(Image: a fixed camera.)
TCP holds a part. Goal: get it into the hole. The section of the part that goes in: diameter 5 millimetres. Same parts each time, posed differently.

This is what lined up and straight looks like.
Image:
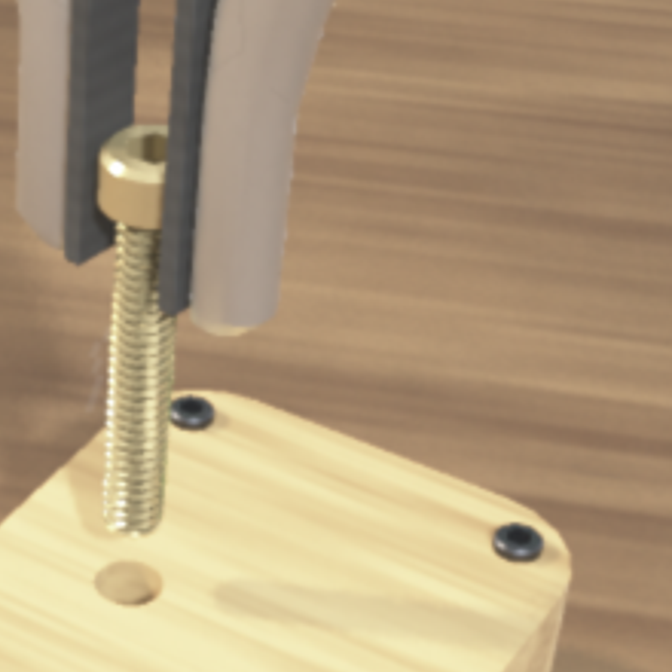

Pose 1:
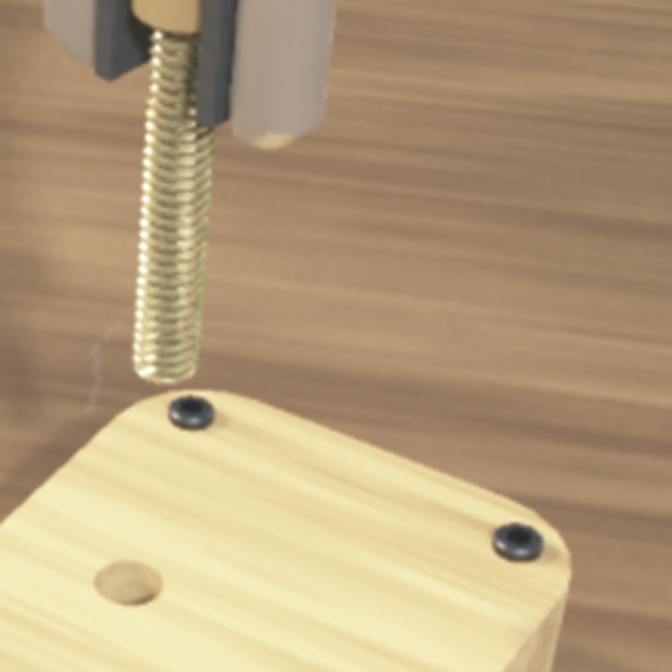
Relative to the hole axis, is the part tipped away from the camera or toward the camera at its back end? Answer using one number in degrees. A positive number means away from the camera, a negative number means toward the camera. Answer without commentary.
0
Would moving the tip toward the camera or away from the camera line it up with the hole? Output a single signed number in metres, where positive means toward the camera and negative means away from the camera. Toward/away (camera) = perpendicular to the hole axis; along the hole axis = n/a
-0.0006
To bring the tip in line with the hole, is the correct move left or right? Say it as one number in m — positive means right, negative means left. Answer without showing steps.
-0.0018

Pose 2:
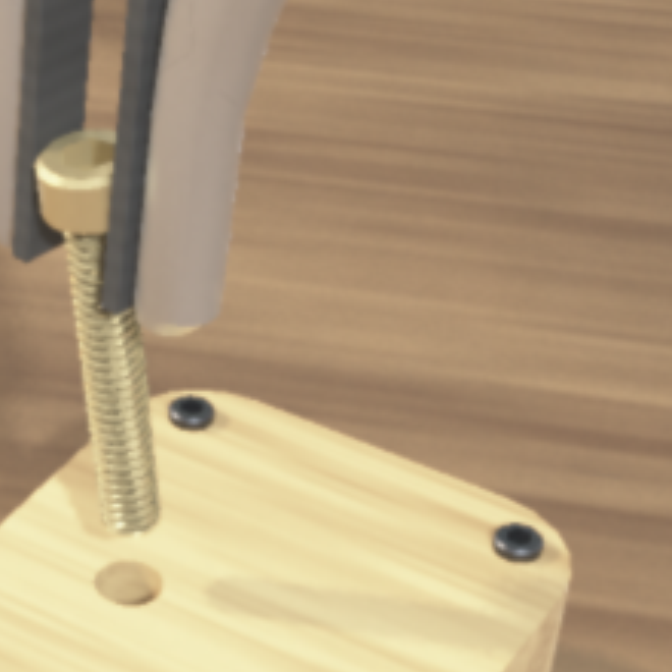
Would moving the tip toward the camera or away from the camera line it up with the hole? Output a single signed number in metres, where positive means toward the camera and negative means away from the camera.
0.0002
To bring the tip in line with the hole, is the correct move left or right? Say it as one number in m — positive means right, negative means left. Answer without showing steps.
0.0001

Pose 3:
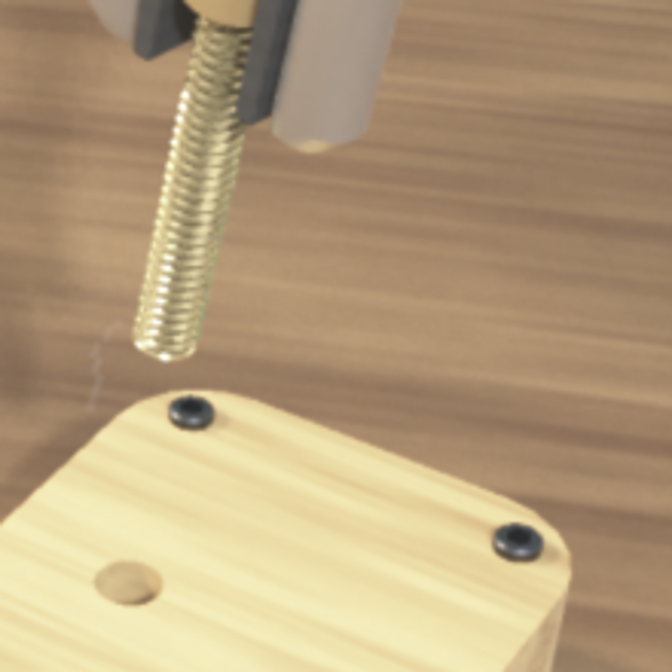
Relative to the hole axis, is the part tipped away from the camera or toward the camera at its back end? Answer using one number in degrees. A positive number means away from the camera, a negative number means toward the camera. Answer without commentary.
-4
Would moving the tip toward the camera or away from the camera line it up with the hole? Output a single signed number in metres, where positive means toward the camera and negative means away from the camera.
-0.0013
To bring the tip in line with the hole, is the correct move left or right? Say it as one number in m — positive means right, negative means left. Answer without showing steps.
-0.0016

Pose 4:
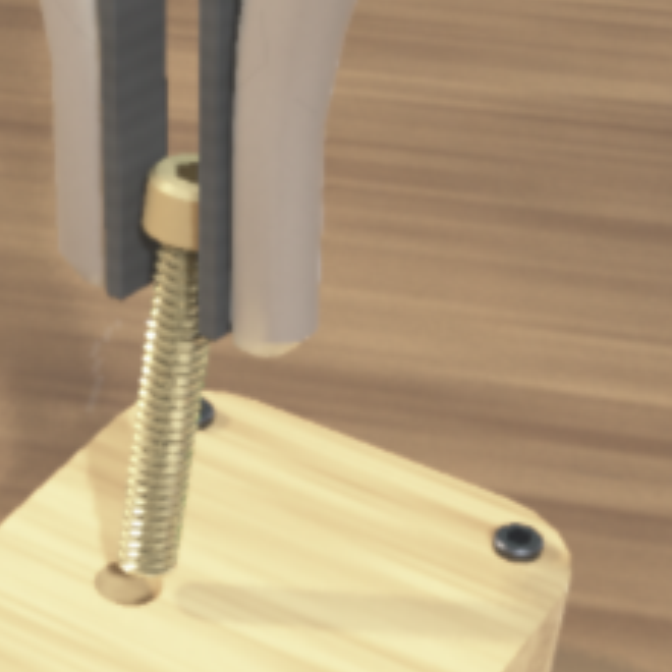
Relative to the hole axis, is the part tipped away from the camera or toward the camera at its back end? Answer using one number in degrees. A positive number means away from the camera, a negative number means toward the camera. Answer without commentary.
7
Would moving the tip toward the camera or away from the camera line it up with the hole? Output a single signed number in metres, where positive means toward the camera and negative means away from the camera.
-0.0012
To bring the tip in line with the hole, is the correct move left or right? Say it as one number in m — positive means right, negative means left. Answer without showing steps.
-0.0013

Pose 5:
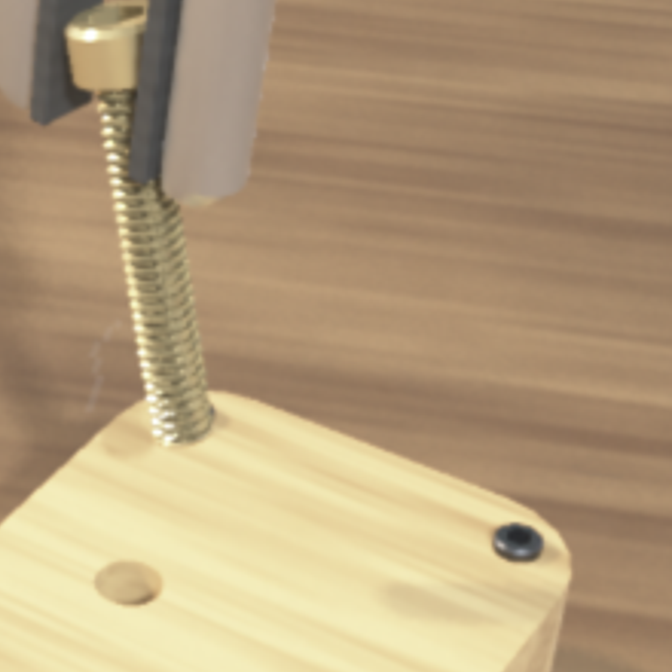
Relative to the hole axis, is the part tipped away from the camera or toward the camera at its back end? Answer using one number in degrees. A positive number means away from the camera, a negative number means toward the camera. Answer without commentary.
10
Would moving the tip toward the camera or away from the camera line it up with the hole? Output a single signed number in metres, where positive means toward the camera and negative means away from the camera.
0.0019
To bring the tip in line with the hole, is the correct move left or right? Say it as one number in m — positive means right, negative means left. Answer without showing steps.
-0.0036
